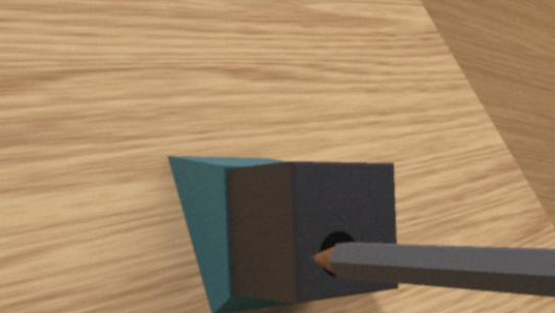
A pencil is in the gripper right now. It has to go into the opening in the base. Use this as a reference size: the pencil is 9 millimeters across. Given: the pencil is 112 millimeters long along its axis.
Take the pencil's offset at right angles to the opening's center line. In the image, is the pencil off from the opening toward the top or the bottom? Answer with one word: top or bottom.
bottom
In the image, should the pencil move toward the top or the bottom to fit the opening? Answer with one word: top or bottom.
top
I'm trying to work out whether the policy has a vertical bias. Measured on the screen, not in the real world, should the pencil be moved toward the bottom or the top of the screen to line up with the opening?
Top
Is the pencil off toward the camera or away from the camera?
toward the camera
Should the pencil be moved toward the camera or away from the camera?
away from the camera
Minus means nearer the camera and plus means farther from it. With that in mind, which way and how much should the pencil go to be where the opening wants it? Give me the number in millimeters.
+9.9 mm
